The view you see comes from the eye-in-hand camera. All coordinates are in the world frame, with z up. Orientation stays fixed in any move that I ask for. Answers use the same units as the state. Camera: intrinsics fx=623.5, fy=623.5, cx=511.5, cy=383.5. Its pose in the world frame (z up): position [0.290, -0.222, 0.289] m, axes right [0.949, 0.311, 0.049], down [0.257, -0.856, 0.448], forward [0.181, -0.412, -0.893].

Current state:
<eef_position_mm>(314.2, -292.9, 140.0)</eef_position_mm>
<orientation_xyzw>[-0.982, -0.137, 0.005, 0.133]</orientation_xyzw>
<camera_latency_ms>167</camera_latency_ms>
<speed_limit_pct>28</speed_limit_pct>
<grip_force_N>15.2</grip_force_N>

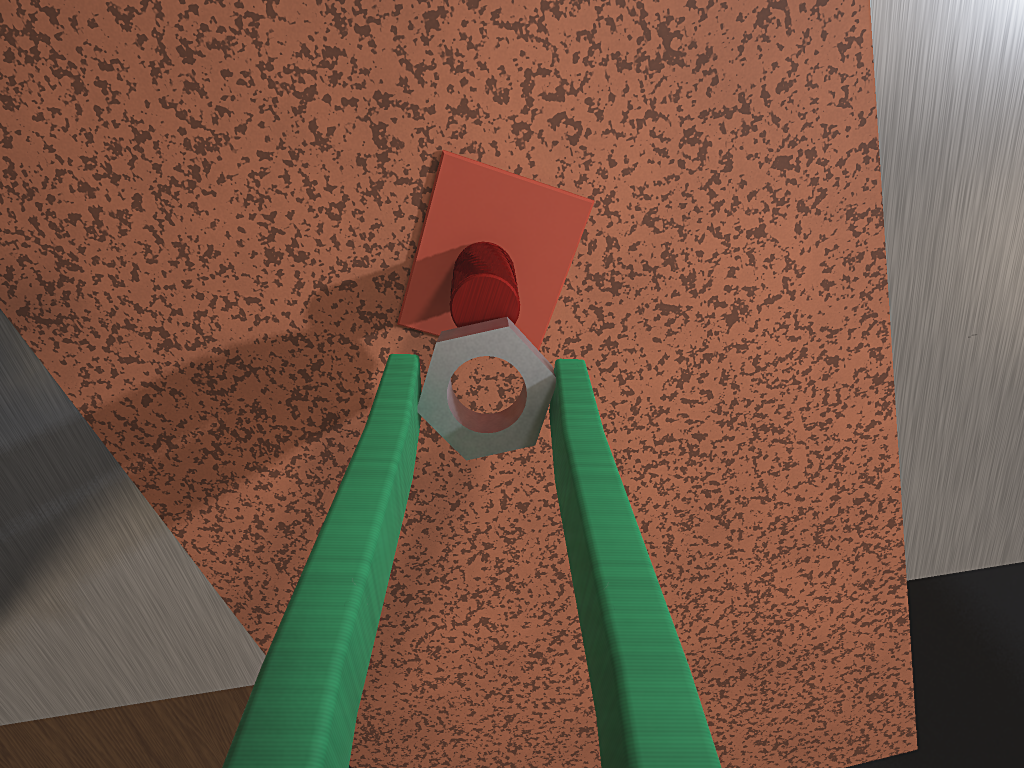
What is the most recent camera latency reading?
167 ms

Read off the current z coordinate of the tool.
140.0

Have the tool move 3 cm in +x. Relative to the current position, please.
(30.0, 0.0, 0.0)

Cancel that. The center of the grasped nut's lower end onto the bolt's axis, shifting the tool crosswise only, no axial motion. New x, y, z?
(308.1, -274.8, 140.0)
